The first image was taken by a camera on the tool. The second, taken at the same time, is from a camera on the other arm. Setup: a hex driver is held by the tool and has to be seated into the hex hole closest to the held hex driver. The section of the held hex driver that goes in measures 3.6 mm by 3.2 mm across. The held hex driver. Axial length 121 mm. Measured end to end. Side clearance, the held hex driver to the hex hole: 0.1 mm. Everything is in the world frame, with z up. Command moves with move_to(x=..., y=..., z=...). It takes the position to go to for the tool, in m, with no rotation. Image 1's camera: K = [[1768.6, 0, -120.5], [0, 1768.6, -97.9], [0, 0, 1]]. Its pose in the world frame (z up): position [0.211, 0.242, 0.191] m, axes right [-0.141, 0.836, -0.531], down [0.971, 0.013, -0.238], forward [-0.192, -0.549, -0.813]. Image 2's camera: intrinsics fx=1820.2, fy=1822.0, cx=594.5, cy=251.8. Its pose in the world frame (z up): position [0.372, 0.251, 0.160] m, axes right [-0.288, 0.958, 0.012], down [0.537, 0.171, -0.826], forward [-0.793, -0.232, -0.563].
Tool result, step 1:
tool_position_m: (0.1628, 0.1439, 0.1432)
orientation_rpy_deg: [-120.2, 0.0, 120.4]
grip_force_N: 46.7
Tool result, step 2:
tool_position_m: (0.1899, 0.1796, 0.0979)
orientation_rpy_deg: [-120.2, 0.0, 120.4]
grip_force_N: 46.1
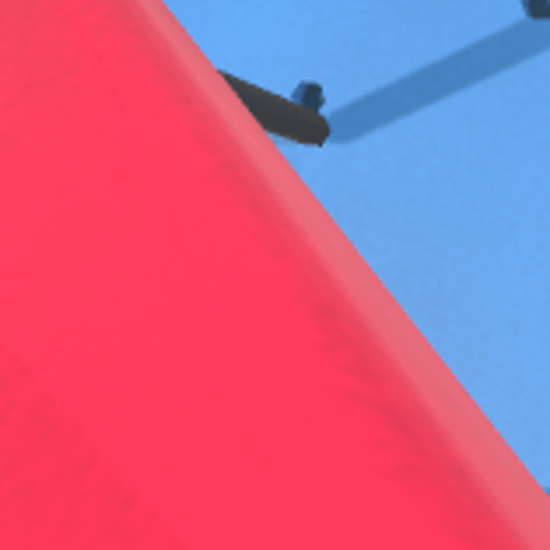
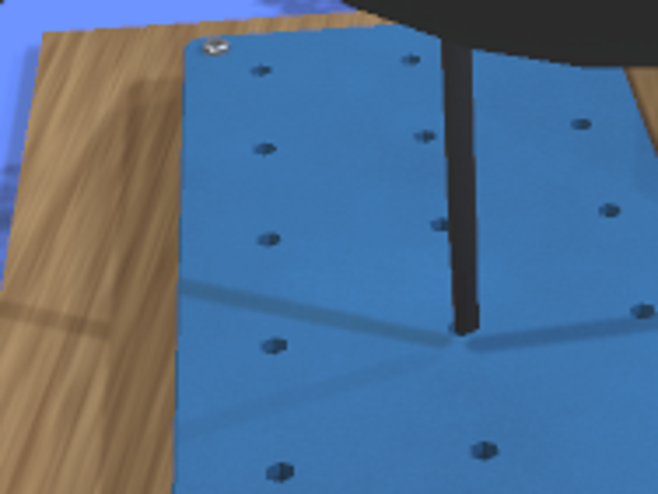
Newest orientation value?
[-120.2, 0.0, 120.4]

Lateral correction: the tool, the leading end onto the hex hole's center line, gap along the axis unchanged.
move_to(x=0.1864, y=0.1775, z=0.0979)

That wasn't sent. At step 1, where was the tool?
(0.1628, 0.1439, 0.1432)
